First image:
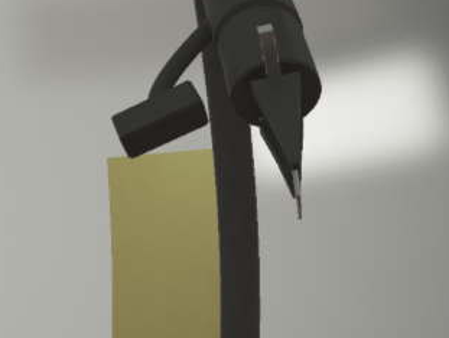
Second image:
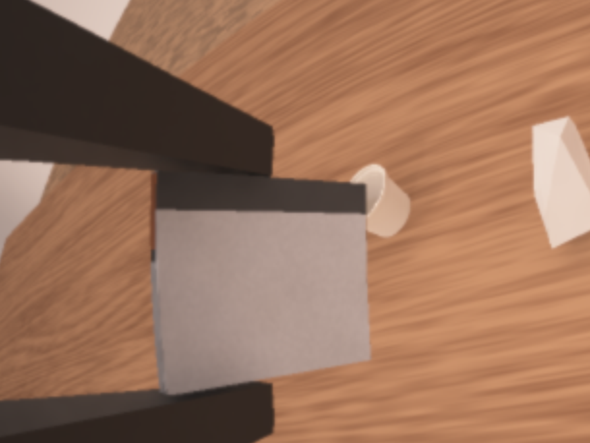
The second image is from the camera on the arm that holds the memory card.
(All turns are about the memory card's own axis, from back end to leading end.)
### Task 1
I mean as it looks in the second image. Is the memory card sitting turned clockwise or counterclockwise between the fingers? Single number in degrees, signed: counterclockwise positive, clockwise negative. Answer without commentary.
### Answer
0
